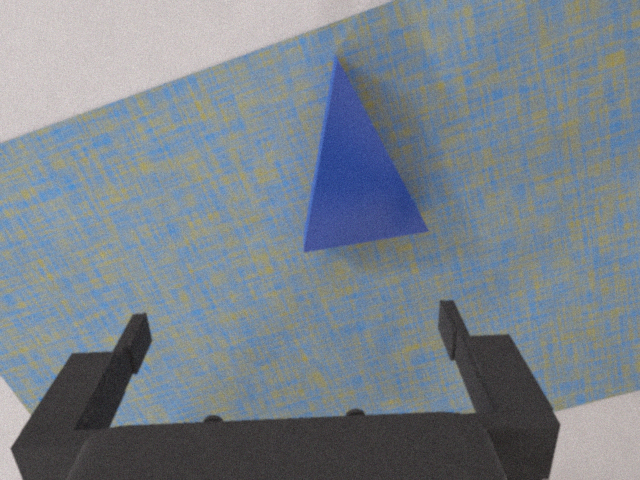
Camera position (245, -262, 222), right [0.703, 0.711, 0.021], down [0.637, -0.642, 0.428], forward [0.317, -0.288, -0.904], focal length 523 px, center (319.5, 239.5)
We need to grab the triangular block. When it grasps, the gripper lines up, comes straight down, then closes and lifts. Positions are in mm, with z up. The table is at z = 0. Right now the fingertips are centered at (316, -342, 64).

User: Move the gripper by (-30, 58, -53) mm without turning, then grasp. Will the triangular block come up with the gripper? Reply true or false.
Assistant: true

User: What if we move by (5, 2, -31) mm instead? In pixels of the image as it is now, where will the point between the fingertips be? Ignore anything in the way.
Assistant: (309, 282)

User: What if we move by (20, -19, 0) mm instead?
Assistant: (297, 381)

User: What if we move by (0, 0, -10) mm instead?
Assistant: (294, 304)

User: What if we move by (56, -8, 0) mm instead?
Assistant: (381, 414)

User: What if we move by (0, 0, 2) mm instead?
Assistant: (294, 324)

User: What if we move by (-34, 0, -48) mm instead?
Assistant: (239, 207)
